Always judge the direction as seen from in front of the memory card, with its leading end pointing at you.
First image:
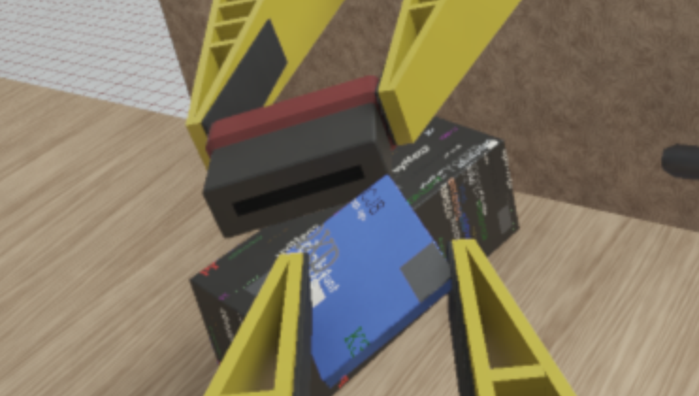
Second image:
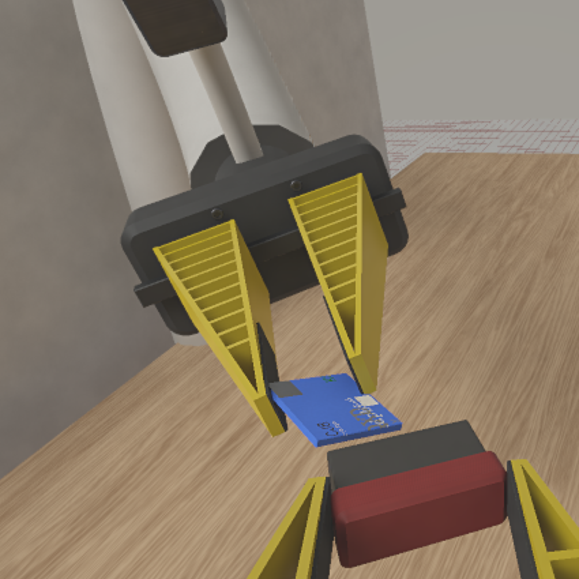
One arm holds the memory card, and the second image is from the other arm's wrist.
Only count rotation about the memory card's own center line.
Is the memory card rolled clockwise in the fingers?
yes
